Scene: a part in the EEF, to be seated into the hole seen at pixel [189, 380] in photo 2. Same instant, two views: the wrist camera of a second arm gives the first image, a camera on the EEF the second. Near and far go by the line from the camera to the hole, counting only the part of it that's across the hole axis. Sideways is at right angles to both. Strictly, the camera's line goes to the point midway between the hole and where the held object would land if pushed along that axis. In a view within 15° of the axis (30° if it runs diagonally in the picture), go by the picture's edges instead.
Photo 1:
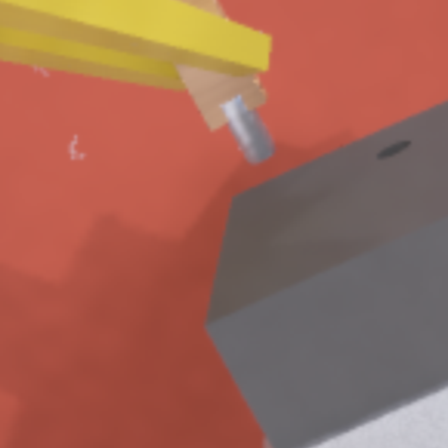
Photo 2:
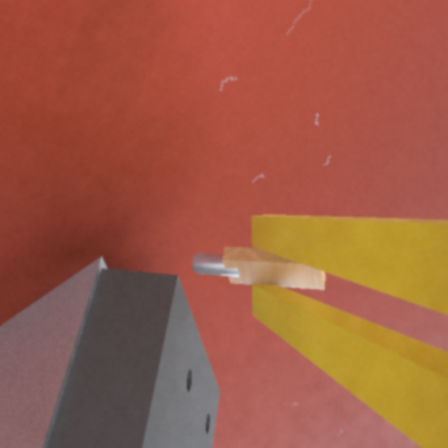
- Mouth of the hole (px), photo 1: [393, 149]
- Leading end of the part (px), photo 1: [263, 157]
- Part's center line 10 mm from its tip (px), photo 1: [234, 103]
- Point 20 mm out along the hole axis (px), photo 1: [338, 26]
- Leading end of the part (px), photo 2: [195, 263]
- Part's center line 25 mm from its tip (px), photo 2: [300, 269]
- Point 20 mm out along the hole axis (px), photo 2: [271, 394]
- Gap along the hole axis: 1.9 mm
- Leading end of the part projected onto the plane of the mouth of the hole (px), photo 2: [187, 262]
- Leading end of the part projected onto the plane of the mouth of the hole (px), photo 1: [268, 167]
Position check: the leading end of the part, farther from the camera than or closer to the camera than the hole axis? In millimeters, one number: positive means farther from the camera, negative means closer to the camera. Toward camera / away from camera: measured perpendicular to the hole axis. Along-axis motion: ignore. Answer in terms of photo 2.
-9.3
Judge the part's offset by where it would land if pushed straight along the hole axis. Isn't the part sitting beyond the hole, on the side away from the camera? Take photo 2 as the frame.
No
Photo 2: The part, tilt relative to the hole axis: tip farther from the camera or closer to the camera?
Farther
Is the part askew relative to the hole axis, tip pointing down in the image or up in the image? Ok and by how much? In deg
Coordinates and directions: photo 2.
Down, 1.0°
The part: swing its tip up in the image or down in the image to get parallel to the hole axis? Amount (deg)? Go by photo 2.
Up, 1.0°
